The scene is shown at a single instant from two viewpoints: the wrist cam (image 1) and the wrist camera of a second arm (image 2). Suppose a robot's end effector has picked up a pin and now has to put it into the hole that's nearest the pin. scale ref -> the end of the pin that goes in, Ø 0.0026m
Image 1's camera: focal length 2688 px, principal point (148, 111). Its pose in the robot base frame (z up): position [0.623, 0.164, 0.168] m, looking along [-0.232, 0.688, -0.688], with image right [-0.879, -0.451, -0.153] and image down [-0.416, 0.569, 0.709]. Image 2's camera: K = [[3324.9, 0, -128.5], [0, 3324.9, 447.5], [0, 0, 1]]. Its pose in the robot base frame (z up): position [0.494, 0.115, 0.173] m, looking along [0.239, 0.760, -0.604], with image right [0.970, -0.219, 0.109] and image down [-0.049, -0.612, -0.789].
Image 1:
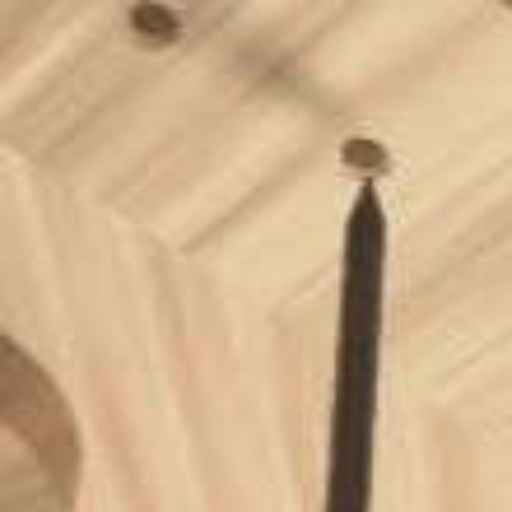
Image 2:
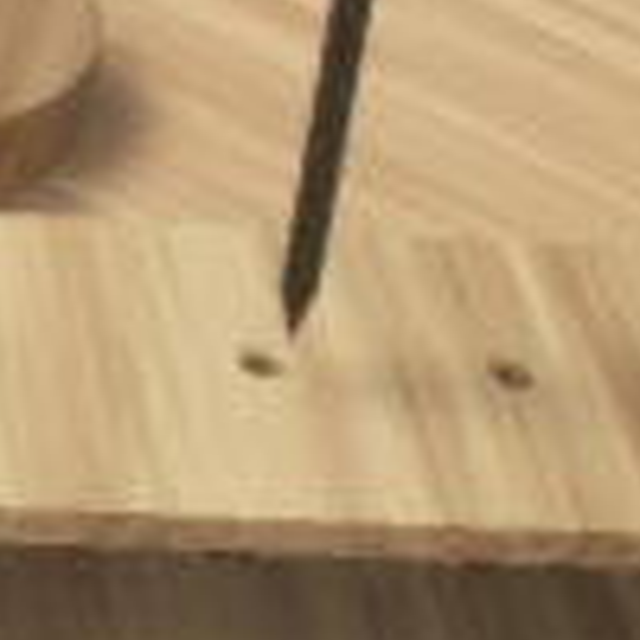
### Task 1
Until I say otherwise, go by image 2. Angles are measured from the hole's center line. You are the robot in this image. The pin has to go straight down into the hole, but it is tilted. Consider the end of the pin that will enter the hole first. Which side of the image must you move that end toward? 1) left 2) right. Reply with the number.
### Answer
1
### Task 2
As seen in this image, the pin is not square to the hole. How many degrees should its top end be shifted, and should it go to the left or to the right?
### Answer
2 degrees, to the right
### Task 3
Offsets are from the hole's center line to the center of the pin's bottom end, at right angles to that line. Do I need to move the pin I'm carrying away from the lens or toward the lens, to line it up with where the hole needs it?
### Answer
I need to move it away from the lens.
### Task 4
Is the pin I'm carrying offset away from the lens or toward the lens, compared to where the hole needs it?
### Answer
It's offset toward the lens.
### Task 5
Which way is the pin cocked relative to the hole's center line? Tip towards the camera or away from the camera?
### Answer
Away
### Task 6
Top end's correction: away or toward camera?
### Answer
away
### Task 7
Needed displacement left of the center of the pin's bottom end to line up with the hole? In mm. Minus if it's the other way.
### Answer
1.1
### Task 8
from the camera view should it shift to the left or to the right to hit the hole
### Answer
to the left
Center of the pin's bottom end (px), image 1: (368, 179)
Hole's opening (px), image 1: (361, 160)
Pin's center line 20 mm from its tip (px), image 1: (352, 436)
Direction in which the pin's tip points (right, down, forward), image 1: [0.10, -0.72, 0.69]
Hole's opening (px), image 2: (267, 359)
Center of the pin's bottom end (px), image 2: (290, 336)
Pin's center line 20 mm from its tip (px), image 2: (339, 70)
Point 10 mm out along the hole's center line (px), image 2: (295, 232)
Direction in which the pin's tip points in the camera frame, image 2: [-0.07, 0.78, 0.63]
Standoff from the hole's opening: 3.4 mm
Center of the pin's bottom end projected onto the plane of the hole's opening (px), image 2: (280, 378)
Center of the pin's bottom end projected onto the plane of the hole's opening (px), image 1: (374, 140)
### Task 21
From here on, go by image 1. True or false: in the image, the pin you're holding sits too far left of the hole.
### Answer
False
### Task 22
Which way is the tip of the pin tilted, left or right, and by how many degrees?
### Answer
Left, 3 degrees
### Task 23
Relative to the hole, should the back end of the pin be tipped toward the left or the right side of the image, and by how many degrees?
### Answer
Toward the left side, 3 degrees
